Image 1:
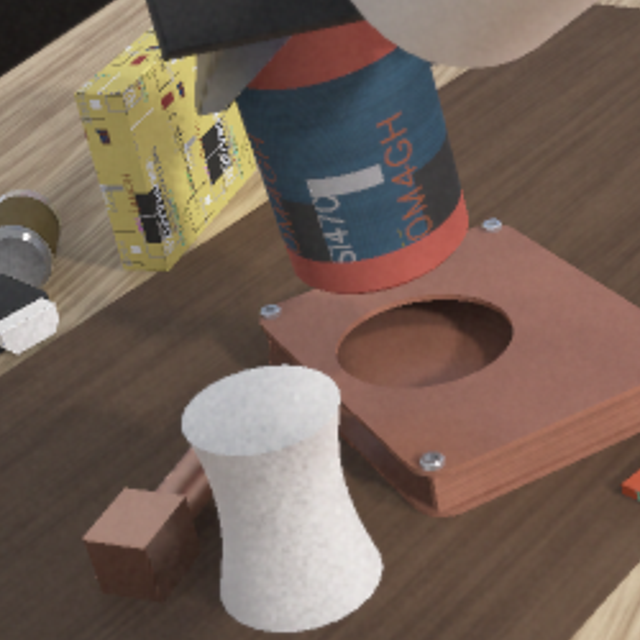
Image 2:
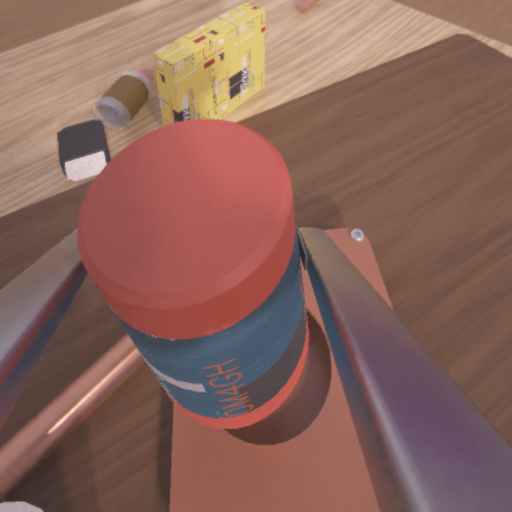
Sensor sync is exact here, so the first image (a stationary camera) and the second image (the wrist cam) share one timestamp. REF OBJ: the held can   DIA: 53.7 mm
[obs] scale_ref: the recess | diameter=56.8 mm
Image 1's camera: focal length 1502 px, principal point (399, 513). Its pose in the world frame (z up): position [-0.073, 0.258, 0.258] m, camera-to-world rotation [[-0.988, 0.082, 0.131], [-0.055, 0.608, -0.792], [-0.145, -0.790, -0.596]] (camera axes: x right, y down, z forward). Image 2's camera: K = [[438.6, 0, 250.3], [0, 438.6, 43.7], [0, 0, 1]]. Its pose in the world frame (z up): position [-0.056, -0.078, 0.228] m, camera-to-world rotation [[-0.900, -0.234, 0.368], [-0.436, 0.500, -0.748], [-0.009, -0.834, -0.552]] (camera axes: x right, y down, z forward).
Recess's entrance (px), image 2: (263, 356)
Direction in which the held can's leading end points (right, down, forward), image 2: [0.13, 0.81, 0.57]
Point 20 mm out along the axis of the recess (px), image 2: (263, 334)
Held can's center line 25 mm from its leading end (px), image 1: (359, 171)
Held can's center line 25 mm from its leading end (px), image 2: (221, 299)

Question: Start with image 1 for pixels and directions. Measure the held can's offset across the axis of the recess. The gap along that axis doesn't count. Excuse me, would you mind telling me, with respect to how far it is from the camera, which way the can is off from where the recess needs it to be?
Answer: Too near the camera
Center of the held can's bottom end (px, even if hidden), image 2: (232, 333)
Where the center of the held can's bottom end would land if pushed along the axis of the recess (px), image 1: (401, 361)
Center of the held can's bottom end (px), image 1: (381, 245)
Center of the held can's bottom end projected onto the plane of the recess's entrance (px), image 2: (236, 380)

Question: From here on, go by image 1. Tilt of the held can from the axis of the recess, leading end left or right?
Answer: Right

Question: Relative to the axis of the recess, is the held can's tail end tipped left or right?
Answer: Left

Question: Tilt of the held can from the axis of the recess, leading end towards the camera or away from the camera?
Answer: Away

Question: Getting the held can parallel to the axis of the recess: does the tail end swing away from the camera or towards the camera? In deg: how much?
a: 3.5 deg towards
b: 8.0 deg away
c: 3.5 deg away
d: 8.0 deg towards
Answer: c
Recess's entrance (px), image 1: (423, 339)

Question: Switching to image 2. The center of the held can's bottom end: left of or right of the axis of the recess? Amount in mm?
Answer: 11.6 mm left
